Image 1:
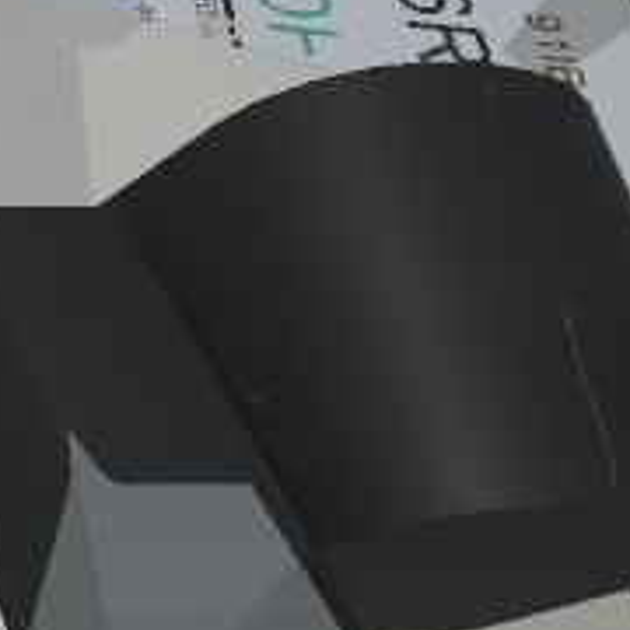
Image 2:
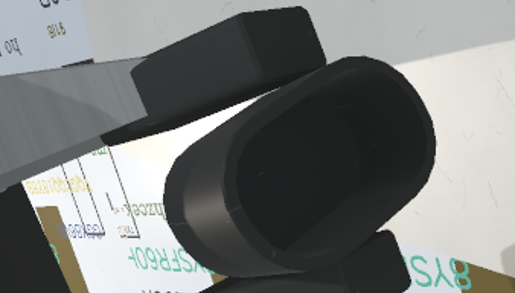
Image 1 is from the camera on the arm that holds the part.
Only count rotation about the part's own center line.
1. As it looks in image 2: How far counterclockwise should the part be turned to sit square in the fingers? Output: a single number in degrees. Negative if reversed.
-15.2

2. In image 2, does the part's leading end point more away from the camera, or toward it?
toward

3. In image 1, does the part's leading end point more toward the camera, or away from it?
away
